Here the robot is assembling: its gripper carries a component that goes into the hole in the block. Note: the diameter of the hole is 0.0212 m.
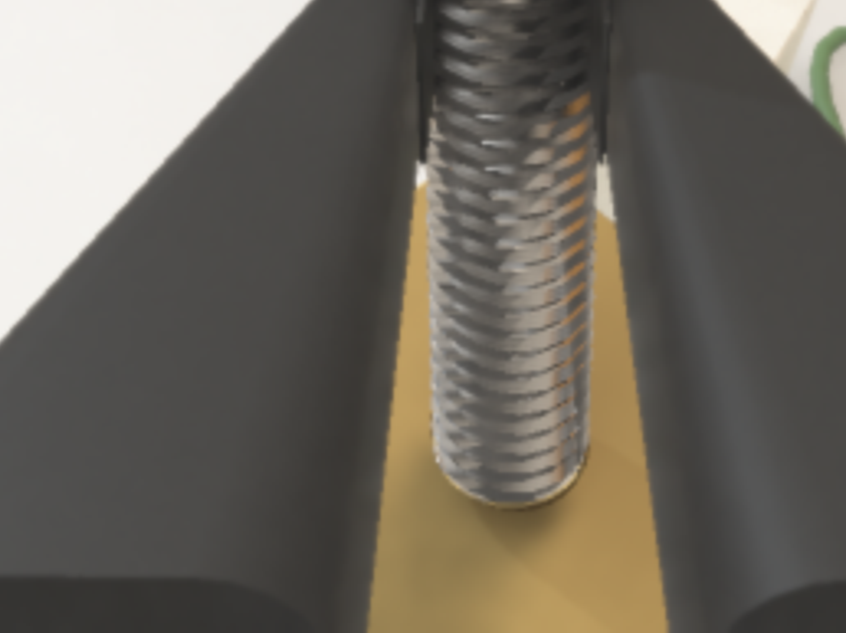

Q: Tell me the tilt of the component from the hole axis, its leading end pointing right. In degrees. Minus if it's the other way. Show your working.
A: Leading end at (510, 442)
50 mm back along its center line: (511, 112)
If it were straight, that would be at (590, 171)
The difference has a component of 94.6 px left
At about 9.36 px/mm, that's 94.6 / 9.36 = 10.1 mm
Its rear end leans asin(10.1 / 50) = 12° that way, so its leading end points right
Final answer: 12
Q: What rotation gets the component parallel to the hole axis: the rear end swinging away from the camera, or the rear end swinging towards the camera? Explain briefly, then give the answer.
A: Leading end at (510, 442)
50 mm back along its center line: (511, 112)
If it were straight, that would be at (590, 171)
The difference has a component of 40.5 px away from the camera
At about 6.75 px/mm, that's 40.5 / 6.75 = 6.0 mm
Its rear end leans asin(6.0 / 50) = 7° that way, so its leading end points towards the camera
Final answer: towards
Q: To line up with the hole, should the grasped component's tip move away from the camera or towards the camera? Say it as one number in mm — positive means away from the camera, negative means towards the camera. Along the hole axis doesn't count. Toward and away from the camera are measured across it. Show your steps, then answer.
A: Leading end at (510, 442), hole at (510, 429)
Gap along the axis ≈ 3.6 mm
Pushed straight in, it lands at (505, 458)
Its miss has a component of 28.9 px towards the camera
Scale that way ≈ 7.23 px/mm
Offset = 28.9 / 7.23 = 4.0 mm
Final answer: 4.0
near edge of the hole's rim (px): (488, 505)
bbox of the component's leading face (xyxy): [439, 384, 581, 506]
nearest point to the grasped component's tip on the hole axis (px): (515, 413)
